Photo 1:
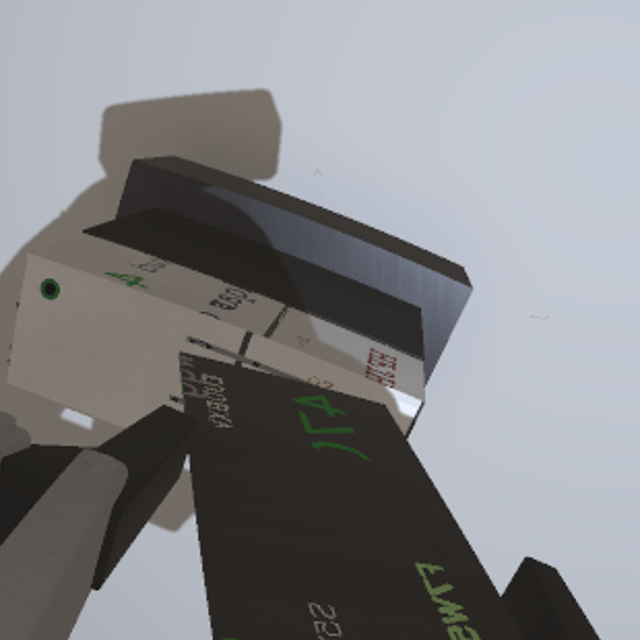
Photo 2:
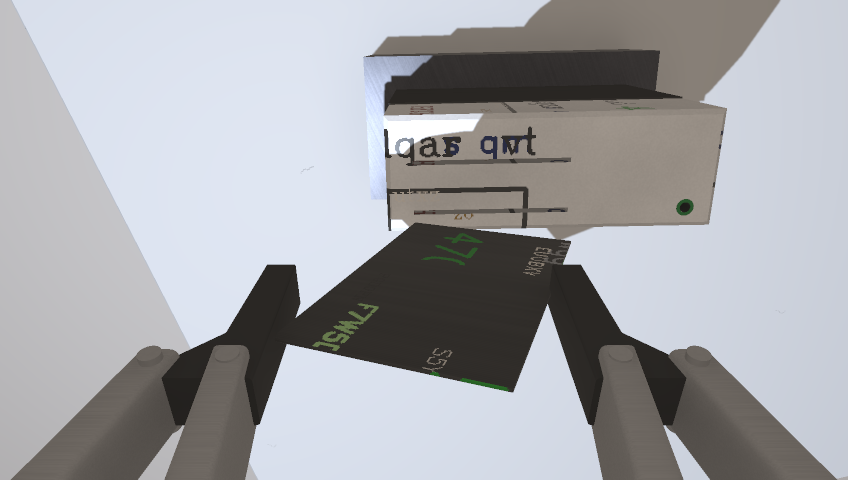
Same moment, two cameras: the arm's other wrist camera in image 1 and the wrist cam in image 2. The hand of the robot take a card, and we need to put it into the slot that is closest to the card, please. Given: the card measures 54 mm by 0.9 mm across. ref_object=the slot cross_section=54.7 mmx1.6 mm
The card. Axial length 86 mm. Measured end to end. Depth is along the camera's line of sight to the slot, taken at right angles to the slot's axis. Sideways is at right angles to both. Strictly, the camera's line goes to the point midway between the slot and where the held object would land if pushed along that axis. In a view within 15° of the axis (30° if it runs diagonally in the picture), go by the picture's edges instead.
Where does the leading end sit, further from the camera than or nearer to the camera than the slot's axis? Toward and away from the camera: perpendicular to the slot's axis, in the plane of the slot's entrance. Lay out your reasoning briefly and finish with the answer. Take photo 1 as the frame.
Photo 1: leading end at (287, 379), slot at (283, 375)
Photo 2: leading end at (489, 232), slot at (490, 211)
Let g be the gap along the axis, d the offset away from photo 1's camera, and s the offset to the right in photo 1
s ≈ 1.3 mm
In photo 1 it looks 0.6 mm out along the axis: 0.38 g + 0.93 d - 0.01 s = 0.6
In photo 2 it looks 6.5 mm out along the axis: 0.31 g - 0.85 d - 0.42 s = 6.5
Solving: g = 11.6 mm, d = -4.1 mm
So: Nearer
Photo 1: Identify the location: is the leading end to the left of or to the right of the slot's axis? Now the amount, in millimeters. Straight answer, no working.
Right, 1.3 mm
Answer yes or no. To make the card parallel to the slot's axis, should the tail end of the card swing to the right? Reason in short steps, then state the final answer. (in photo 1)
Leading end at (287, 379)
50 mm back along its center line: (337, 504)
If it were straight, that would be at (240, 478)
The difference has a component of 99.8 px to the right
At about 5.64 px/mm, that's 99.8 / 5.64 = 17.7 mm
Its tail end leans asin(17.7 / 50) = 21° that way, so its leading end points to the left
So: No
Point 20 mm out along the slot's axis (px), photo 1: (269, 404)
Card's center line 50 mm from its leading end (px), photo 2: (440, 292)
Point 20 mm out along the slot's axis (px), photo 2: (497, 228)
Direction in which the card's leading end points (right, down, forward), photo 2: [0.36, -0.32, 0.88]
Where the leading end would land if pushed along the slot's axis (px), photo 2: (486, 221)
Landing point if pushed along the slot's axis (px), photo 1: (294, 364)
